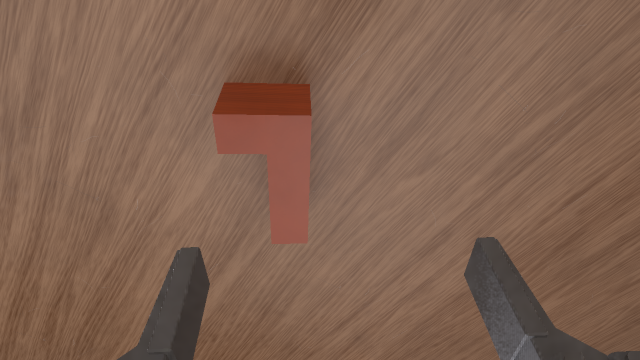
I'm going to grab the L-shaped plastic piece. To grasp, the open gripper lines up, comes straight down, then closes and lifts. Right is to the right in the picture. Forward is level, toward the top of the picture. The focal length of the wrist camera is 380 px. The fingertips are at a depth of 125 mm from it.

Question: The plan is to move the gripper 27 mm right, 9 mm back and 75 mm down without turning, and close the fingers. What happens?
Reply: A finger hits the L-shaped plastic piece on the way in.

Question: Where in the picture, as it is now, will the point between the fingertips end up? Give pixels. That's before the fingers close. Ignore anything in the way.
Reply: (379, 155)
